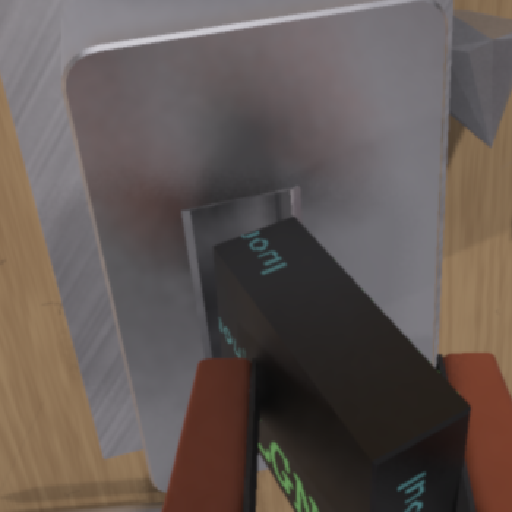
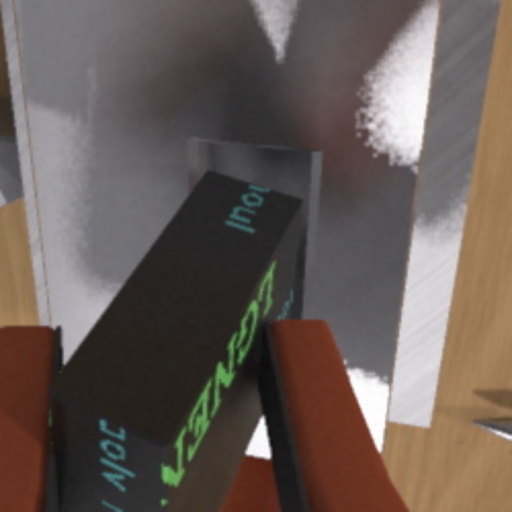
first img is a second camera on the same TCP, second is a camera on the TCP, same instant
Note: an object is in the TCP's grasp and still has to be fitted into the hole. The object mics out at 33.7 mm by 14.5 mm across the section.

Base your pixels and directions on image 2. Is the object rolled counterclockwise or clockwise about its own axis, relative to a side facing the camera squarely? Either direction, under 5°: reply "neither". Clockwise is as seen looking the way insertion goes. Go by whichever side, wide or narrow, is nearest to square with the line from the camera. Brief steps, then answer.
Across its leading end, its midline runs from [207, 256] to [291, 286]
Square to the camera, that would run from [209, 246] to [288, 296]
So it's rolled about 18° counterclockwise
=> counterclockwise

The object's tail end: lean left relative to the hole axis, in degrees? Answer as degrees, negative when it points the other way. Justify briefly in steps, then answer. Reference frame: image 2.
Leading end at [248, 271]
30 mm back along its center line: [161, 423]
If it were straight, that would be at [222, 443]
The difference has a component of 63.6 px left
At about 8.2 px/mm, that's 63.6 / 8.2 = 7.8 mm
Its tail end leans asin(7.8 / 30) = 15° that way, so its leading end points right
=> 15

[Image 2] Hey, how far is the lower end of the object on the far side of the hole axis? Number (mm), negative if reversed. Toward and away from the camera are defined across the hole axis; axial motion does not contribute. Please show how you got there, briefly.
Image 2: leading end at [248, 271], hole at [251, 246]
Image 1: leading end at [257, 308], hole at [251, 287]
Let g be the gap along the axis, d the offset away from image 2's camera, and s the offset to the right in image 2
s ≈ 0.1 mm
In image 2 it looks 3.7 mm out along the axis: 0.67 g + 0.74 d = 3.7
In image 1 it looks 3.5 mm out along the axis: 0.69 g - 0.71 d - 0.17 s = 3.5
Solving: g = 5.3 mm, d = 0.2 mm
=> 0.2

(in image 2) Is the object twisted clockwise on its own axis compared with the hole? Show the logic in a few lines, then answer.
Across its leading end, its midline runs from [207, 256] to [291, 286]
Matched to the hole, that would run from [207, 257] to [291, 285]
So it's rolled about 2° clockwise
=> yes
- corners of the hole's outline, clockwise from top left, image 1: [191, 215], [292, 194], [303, 350], [214, 372]
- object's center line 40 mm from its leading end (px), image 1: [398, 499]
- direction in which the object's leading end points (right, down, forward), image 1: [-0.51, -0.41, 0.76]
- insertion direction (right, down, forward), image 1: [-0.27, -0.45, 0.85]
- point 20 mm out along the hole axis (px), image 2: [236, 345]
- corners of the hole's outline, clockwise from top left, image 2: [197, 146], [312, 157], [300, 337], [198, 322]
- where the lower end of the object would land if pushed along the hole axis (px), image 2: [252, 247]
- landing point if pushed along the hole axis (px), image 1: [250, 287]

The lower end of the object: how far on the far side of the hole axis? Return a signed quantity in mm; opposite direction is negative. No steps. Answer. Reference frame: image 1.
-0.2
